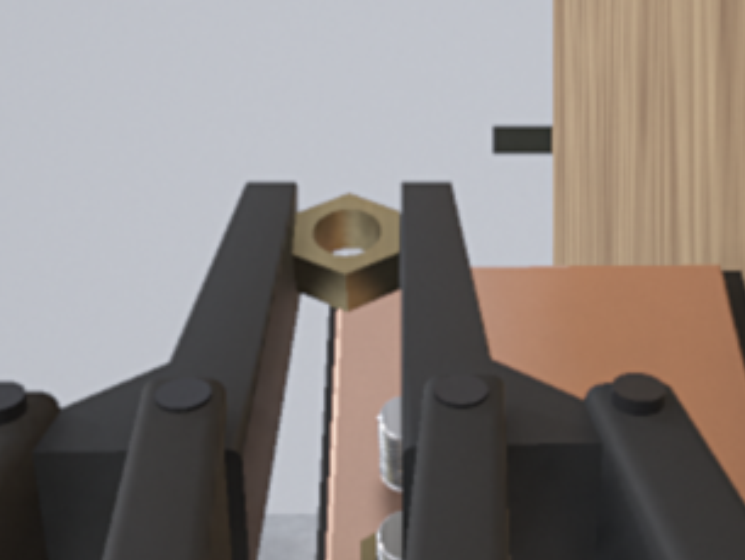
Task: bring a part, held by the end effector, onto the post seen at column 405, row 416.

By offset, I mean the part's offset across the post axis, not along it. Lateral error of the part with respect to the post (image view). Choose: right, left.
Left

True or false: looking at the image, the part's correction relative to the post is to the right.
True

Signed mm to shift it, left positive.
-7.0 mm

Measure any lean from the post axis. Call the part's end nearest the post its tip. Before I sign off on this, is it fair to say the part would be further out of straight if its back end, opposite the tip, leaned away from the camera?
Yes
